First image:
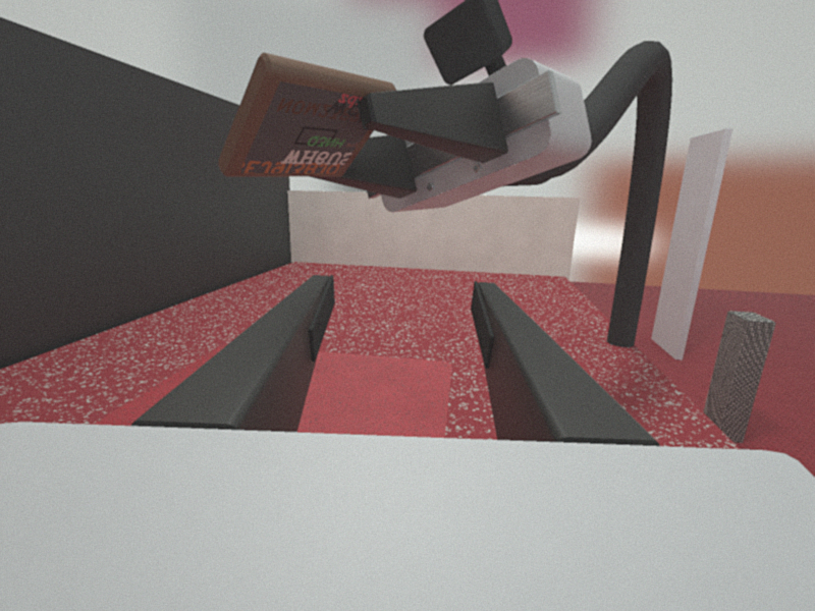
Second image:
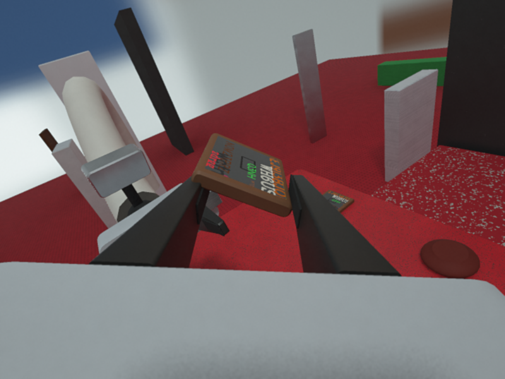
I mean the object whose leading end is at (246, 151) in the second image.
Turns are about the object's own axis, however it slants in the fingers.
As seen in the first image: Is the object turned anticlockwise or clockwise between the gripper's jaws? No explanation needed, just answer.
anticlockwise
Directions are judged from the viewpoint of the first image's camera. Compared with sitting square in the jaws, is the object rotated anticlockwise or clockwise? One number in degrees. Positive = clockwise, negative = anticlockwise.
-21
